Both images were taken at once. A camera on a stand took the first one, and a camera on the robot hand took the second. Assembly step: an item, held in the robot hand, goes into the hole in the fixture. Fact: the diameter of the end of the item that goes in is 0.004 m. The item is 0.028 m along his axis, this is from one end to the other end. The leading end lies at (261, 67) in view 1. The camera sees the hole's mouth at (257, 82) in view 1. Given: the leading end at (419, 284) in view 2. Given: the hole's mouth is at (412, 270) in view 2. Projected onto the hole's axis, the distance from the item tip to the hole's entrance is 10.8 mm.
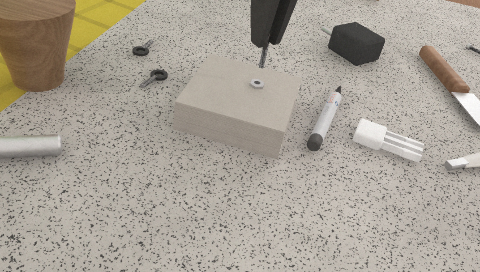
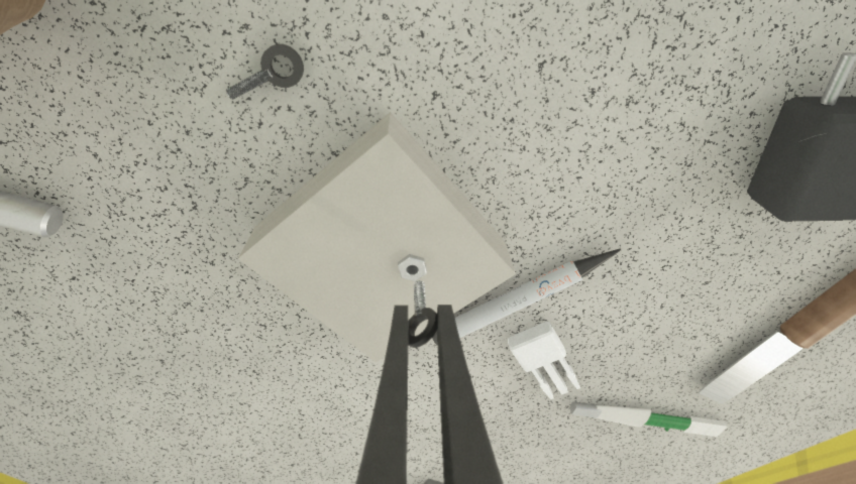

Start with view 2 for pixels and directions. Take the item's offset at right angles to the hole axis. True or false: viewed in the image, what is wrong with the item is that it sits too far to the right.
True
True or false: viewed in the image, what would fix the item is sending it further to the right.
False
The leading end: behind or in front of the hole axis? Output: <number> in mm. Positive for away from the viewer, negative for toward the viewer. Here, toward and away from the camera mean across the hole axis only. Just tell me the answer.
-1.8
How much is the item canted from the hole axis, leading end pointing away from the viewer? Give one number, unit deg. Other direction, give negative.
-1
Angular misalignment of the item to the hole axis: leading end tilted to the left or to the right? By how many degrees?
left, 1°
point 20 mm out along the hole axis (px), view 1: (262, 57)
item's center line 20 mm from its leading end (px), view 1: (266, 41)
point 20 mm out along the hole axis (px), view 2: (412, 305)
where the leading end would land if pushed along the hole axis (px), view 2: (418, 266)
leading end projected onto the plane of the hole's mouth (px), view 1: (258, 80)
